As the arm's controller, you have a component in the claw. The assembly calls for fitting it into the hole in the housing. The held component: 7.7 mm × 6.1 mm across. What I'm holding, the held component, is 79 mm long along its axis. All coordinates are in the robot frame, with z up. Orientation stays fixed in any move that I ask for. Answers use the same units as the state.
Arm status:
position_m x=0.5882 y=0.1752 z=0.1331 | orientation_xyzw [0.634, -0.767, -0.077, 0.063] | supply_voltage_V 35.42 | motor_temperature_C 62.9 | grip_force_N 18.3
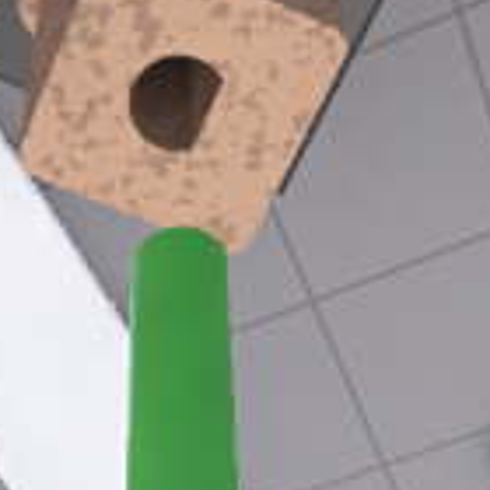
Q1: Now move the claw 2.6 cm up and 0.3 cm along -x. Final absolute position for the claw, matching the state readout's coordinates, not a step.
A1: x=0.5852 y=0.1752 z=0.1591
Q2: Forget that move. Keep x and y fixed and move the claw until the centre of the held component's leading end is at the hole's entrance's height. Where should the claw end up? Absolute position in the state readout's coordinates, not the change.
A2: x=0.5882 y=0.1752 z=0.1056
